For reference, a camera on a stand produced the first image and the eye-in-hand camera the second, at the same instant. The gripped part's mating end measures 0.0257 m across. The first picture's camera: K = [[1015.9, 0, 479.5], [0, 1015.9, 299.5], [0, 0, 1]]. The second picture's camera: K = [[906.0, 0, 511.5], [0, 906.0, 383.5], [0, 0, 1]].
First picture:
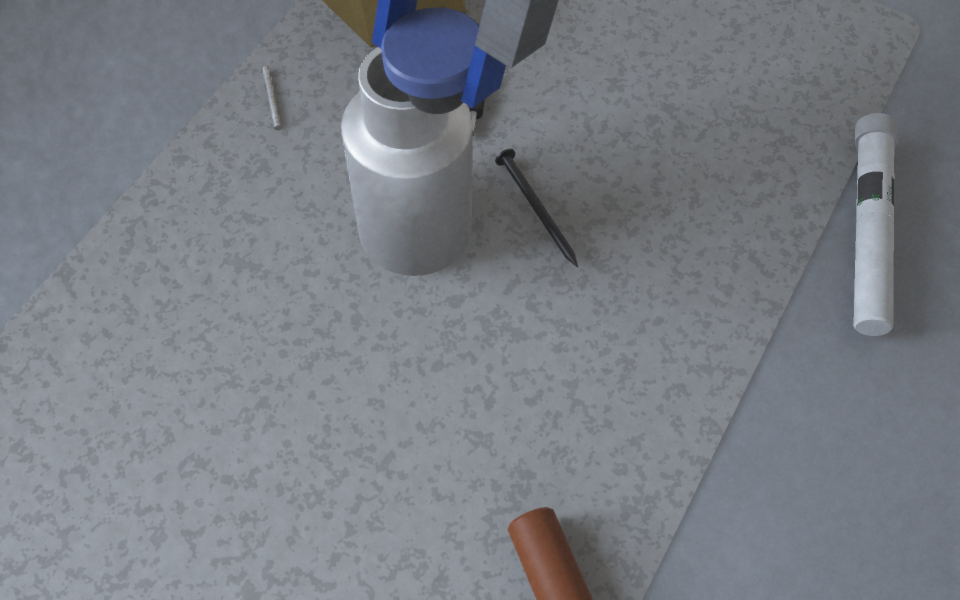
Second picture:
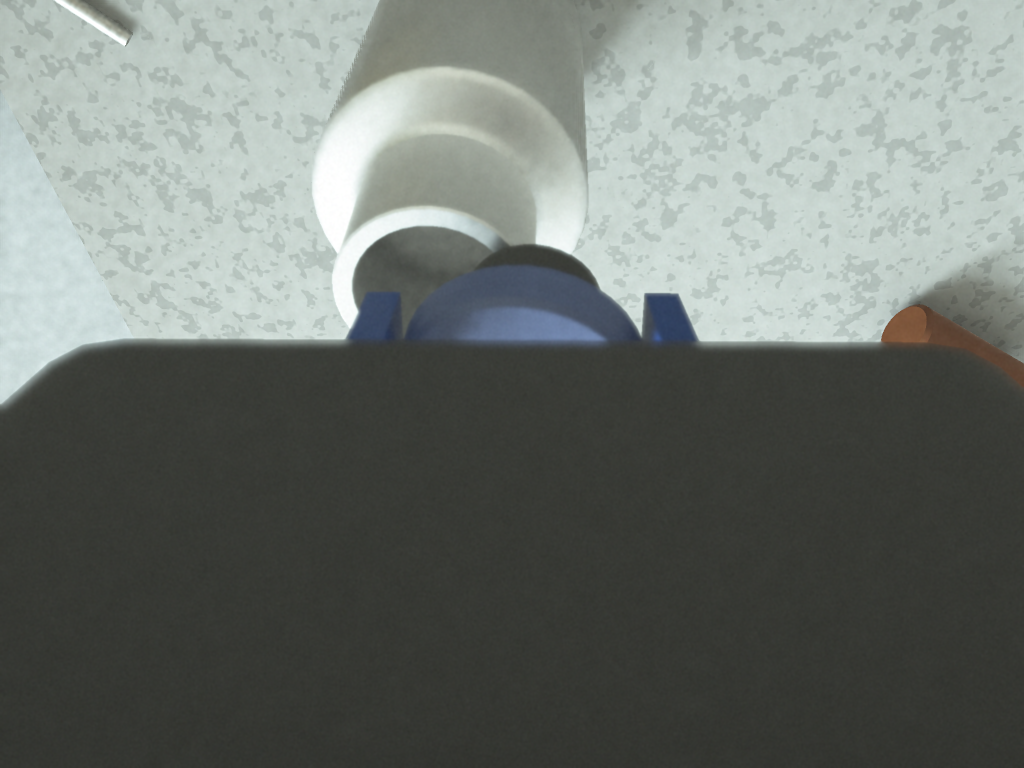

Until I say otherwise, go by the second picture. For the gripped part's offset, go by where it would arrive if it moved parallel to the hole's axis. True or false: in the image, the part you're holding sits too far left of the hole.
False
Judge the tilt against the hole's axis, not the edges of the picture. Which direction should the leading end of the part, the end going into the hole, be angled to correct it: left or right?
left
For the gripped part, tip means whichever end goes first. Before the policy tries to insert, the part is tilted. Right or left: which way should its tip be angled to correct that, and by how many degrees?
Left, 4 degrees
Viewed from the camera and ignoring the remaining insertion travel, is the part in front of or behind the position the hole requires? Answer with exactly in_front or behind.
in_front
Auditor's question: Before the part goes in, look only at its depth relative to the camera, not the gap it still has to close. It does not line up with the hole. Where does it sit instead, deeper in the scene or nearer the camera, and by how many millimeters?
Nearer the camera, 2 mm
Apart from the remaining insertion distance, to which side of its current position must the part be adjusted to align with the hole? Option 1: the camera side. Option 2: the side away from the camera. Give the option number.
2
